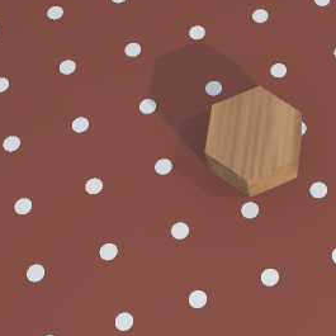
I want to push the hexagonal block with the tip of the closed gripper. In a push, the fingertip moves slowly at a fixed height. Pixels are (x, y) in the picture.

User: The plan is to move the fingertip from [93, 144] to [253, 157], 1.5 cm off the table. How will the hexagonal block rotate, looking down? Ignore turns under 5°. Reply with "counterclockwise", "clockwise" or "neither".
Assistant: counterclockwise

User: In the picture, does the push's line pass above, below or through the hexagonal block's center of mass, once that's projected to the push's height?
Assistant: Below it
